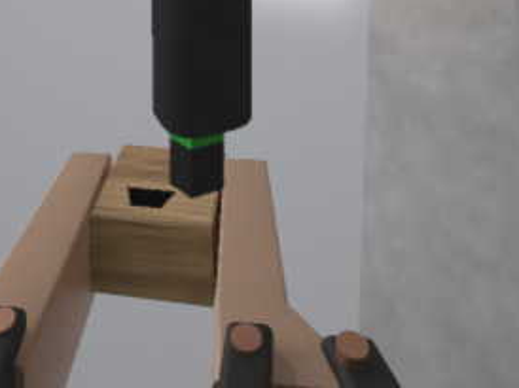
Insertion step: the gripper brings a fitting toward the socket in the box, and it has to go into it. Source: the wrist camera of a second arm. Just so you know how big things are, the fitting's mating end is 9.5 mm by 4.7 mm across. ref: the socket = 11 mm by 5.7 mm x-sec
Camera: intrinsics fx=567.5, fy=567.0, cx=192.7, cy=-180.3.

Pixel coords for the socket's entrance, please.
[148, 197]
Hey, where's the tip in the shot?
[202, 185]
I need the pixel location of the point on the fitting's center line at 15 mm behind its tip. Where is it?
[201, 93]
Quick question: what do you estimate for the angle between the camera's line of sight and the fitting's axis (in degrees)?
56
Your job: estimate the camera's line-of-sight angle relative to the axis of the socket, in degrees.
55
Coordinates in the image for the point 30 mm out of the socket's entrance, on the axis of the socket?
[146, 57]
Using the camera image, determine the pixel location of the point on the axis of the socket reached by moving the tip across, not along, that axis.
[146, 96]
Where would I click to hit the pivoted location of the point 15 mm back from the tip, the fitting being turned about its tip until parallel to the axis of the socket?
[200, 93]
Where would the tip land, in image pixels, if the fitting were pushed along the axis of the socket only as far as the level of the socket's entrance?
[204, 317]
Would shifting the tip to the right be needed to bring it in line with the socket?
no
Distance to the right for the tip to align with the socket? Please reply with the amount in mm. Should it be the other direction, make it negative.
-10
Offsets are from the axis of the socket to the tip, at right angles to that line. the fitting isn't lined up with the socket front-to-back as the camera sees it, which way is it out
forward, toward the camera
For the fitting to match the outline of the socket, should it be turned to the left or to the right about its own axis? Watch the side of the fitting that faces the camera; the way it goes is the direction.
left
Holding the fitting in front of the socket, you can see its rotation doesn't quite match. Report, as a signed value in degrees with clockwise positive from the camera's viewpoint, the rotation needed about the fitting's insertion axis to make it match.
+33 degrees
